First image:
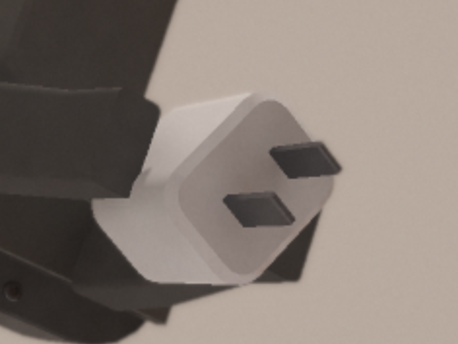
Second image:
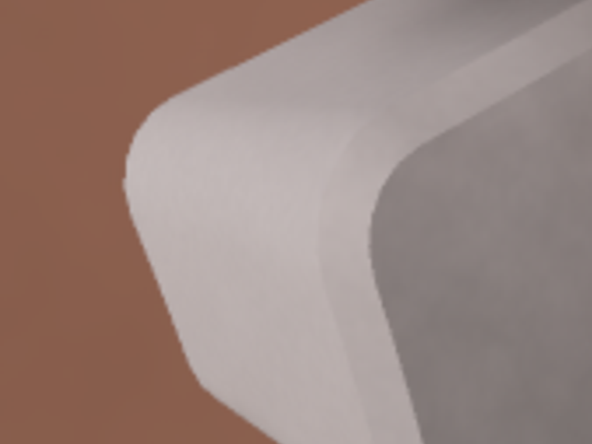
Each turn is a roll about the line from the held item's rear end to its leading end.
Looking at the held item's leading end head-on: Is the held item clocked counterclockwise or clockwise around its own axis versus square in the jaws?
clockwise
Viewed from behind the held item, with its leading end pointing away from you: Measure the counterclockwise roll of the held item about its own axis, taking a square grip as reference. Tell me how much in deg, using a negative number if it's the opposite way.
25
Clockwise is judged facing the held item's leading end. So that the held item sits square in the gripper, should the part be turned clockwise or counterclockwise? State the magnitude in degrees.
counterclockwise, 25°
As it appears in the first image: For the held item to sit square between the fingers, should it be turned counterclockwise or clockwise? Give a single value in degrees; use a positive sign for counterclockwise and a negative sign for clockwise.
25
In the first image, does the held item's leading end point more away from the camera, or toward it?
toward
